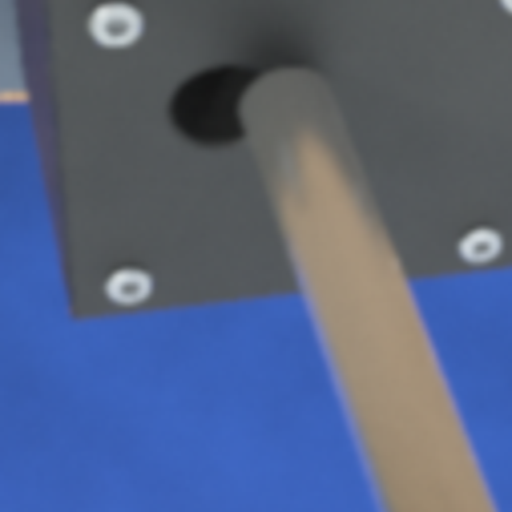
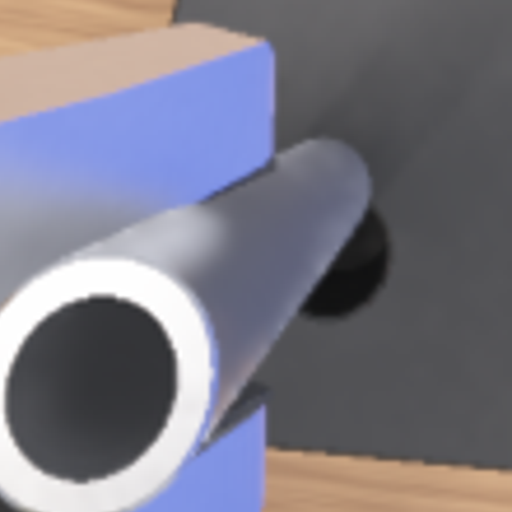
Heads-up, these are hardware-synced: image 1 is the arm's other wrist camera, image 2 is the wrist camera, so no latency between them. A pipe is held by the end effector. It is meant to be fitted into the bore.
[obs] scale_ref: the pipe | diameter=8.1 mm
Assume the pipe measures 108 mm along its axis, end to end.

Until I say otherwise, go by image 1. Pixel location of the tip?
(286, 104)
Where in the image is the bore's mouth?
(223, 108)
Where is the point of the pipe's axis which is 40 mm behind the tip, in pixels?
(420, 466)
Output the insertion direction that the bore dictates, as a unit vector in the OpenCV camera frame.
[-0.28, -0.81, 0.52]
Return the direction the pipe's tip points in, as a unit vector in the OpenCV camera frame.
[-0.32, -0.79, 0.53]
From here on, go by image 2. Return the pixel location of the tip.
(319, 191)
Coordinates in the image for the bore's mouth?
(331, 256)
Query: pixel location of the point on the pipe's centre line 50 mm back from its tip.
(260, 242)
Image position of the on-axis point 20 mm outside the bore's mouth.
(319, 294)
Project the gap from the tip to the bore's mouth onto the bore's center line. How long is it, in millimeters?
2.2 mm
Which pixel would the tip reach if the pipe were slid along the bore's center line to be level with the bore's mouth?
(320, 188)
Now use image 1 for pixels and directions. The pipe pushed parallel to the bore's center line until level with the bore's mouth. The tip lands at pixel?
(281, 87)
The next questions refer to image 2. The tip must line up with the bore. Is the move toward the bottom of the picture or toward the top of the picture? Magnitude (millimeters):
down, 5.1 mm
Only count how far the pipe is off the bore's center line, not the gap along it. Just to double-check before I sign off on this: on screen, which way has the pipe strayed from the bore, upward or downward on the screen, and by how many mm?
Upward, 5.1 mm
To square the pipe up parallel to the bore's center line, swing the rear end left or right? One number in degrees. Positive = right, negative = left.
+1
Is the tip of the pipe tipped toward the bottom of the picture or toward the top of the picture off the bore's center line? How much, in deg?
down, 3°
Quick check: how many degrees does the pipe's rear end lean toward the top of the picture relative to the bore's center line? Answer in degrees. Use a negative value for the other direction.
+3
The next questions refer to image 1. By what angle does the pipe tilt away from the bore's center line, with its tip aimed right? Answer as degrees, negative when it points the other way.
-3
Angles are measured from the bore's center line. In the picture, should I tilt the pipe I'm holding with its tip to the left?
No
